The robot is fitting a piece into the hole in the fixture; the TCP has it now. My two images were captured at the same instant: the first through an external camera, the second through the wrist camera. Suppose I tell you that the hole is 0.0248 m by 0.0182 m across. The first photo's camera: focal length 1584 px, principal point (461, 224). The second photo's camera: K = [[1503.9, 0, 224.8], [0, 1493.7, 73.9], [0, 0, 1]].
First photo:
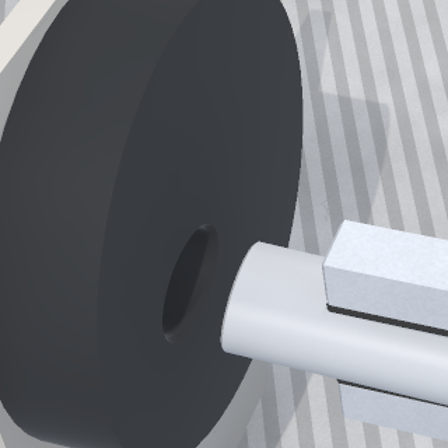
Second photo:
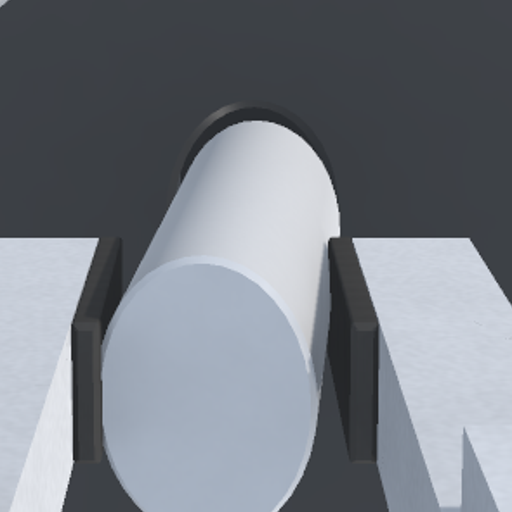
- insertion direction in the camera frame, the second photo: [0.00, -0.15, 0.99]
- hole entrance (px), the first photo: (191, 282)

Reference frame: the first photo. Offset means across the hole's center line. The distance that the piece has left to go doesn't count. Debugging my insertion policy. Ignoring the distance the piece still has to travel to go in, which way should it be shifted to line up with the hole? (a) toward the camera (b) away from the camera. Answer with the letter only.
b
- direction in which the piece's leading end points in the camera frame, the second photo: [0.11, -0.20, 0.97]
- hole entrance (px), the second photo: (252, 212)
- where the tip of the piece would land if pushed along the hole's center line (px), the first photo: (189, 284)
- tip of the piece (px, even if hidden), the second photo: (258, 227)

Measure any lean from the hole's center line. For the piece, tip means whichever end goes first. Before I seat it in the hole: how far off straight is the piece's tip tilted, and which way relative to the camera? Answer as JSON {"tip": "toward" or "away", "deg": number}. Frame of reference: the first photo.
{"tip": "toward", "deg": 7}

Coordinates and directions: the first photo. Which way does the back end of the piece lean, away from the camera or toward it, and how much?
Away from the camera, 7 degrees.
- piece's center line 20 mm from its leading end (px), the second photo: (239, 290)
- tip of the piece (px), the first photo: (240, 295)
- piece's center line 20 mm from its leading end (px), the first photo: (339, 319)
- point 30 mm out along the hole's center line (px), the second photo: (257, 286)

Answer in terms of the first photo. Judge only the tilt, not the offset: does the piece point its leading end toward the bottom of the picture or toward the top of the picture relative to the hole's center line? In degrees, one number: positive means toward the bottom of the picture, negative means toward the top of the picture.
-1

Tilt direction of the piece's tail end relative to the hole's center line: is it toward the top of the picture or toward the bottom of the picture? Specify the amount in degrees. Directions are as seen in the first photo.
1 deg down
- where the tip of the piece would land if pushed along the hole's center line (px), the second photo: (256, 204)
